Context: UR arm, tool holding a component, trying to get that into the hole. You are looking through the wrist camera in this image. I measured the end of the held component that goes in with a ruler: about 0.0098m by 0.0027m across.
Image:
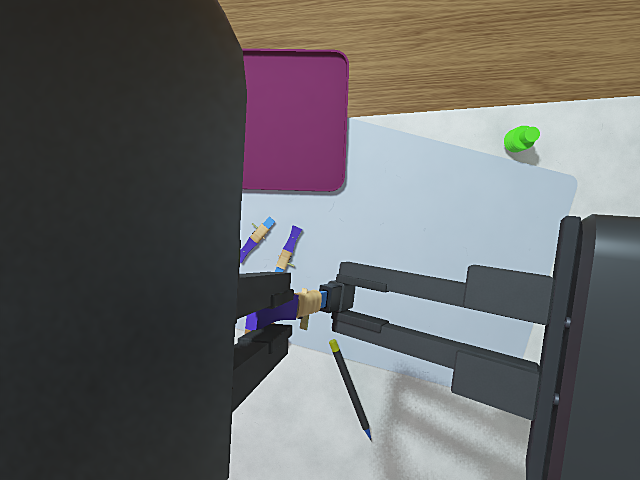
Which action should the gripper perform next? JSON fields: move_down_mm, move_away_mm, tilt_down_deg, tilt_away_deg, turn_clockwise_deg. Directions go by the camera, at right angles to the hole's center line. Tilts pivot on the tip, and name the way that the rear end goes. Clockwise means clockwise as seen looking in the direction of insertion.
{"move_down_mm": 0.1, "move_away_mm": 0.4, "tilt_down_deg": 0, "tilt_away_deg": 0, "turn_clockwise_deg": 0}
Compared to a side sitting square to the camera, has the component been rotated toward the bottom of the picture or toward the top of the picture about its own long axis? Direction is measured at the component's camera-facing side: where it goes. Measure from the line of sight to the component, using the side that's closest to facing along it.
Down
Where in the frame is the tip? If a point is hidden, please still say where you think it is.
[324, 298]
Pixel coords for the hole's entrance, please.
[324, 299]
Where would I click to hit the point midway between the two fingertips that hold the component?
[279, 311]
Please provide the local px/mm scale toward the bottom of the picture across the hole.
1.6
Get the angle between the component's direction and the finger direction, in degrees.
21.3
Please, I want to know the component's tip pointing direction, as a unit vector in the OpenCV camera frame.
[0.52, 0.05, 0.85]
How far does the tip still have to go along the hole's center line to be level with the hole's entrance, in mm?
0.2 mm
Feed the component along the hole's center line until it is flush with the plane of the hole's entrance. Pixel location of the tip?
[324, 298]
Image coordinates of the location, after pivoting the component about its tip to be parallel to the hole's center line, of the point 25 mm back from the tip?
[303, 303]
